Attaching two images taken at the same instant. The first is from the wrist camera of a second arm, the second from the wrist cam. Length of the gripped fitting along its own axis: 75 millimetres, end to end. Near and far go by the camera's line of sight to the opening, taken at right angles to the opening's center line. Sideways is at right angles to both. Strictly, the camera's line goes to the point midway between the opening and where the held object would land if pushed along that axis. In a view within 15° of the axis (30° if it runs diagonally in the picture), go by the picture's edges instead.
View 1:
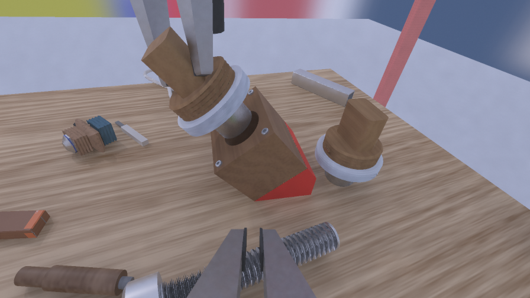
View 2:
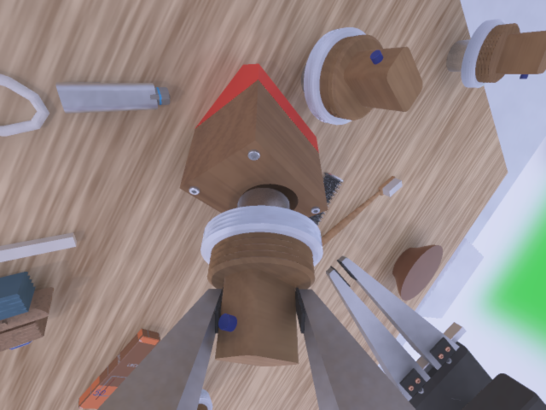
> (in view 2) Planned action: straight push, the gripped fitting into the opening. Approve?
Not yet. Swing the gripped fitting's rear end 2° away from the camera, pivoting on its tip. Move the gripped fitting 3.1 mm right and 1.8 mm away from the camera. Then slide it straight in.

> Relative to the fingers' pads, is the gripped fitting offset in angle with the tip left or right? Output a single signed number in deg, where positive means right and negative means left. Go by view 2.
1
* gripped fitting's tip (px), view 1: (237, 124)
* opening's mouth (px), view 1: (241, 127)
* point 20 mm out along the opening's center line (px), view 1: (223, 111)
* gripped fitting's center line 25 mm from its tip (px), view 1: (215, 102)
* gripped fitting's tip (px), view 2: (263, 203)
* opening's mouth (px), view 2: (269, 202)
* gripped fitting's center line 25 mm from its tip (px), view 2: (262, 243)
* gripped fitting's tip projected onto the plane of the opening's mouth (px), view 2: (263, 200)
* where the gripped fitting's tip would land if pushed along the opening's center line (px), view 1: (239, 126)
